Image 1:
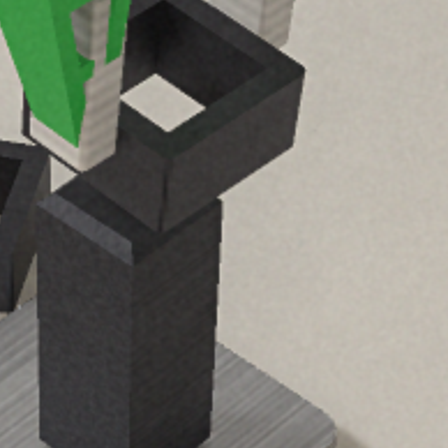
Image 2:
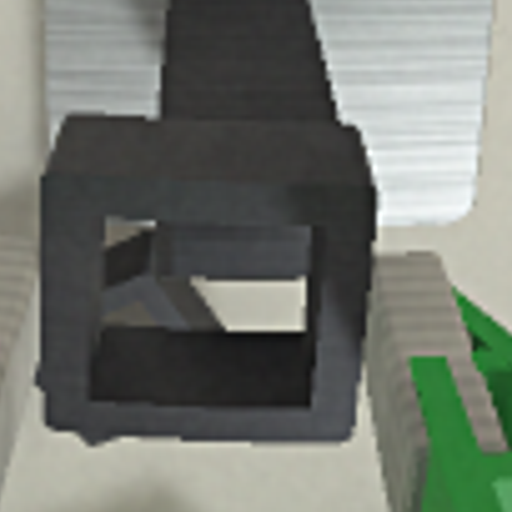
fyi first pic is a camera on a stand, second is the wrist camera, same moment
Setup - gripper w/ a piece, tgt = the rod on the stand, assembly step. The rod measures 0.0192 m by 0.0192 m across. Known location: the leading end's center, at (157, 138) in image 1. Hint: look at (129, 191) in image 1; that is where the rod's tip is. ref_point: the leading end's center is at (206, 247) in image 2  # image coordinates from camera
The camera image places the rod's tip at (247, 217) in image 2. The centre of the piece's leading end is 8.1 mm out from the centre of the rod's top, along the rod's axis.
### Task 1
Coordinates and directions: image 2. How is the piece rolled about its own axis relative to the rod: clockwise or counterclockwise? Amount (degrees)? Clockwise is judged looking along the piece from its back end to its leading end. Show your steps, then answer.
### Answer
Across its leading end, its midline runs from (61, 237) to (351, 250)
Matched to the rod, that would run from (61, 240) to (351, 247)
So it's rolled about 1° clockwise
=> Clockwise, 1°
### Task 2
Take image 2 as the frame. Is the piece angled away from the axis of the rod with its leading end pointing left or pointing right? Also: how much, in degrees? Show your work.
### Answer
Leading end at (206, 247)
10 mm back along its center line: (204, 298)
If it were straight, that would be at (206, 304)
The difference has a component of 2.3 px left
At about 11.22 px/mm, that's 2.3 / 11.22 = 0.2 mm
Its back end leans asin(0.2 / 10) = 1° that way, so its leading end points right
=> Right, 1°
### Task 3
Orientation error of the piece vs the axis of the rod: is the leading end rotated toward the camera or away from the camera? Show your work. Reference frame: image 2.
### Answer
Leading end at (206, 247)
10 mm back along its center line: (204, 298)
If it were straight, that would be at (206, 304)
The difference has a component of 5.3 px toward the camera
At about 8.66 px/mm, that's 5.3 / 8.66 = 0.6 mm
Its back end leans asin(0.6 / 10) = 3° that way, so its leading end points away from the camera
=> Away
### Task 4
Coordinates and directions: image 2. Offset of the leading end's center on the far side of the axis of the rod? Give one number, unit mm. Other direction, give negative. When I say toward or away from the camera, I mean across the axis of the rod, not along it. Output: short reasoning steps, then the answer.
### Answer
Image 2: leading end at (206, 247), rod at (247, 217)
Image 1: leading end at (157, 138), rod at (129, 191)
Let g be the gap along the axis, d the offset away from image 2's camera, and s the offset to the right in image 2
s ≈ -4.2 mm
In image 2 it looks 2.8 mm out along the axis: 0.52 g + 0.86 d + 0.03 s = 2.8
In image 1 it looks 7.6 mm out along the axis: 0.75 g + 0.42 d - 0.51 s = 7.6
Solving: g = 8.1 mm, d = -1.5 mm
=> -1.5
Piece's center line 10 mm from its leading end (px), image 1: (163, 85)
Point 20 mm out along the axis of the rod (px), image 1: (131, 83)
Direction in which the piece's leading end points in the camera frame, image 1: [-0.05, 0.66, 0.75]
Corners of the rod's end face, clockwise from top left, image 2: (174, 154), (324, 154), (316, 274), (173, 274)
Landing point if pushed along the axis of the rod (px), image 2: (206, 206)
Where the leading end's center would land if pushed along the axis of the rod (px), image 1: (156, 181)
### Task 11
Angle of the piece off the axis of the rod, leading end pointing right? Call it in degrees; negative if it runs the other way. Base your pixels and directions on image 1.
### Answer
-3
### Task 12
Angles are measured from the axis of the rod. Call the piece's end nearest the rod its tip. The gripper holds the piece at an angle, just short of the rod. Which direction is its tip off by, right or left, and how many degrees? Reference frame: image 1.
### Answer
Left, 3 degrees
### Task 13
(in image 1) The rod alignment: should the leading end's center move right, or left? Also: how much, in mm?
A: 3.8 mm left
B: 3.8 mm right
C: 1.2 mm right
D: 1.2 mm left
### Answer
A
